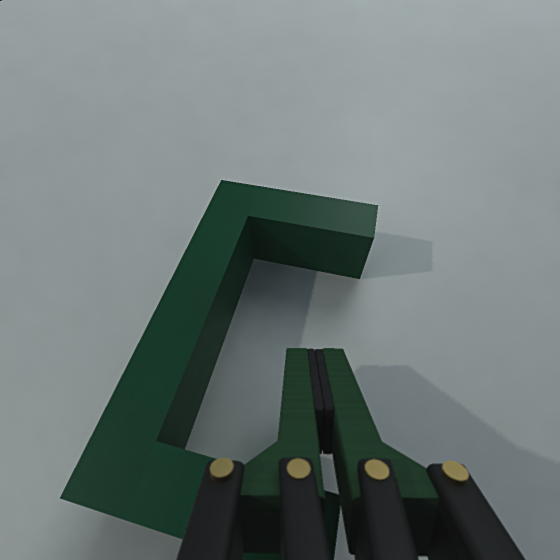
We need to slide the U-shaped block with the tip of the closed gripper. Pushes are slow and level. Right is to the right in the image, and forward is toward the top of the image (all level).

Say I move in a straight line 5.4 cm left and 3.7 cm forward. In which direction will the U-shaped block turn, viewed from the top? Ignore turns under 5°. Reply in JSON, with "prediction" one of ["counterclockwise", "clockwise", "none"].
{"prediction": "none"}

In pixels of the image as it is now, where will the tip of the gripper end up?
[180, 282]

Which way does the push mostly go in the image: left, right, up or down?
left

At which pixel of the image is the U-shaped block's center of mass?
[235, 328]

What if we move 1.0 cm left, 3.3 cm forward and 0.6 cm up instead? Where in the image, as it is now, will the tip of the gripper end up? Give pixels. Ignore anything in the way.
[286, 280]

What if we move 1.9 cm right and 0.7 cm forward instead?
[365, 348]
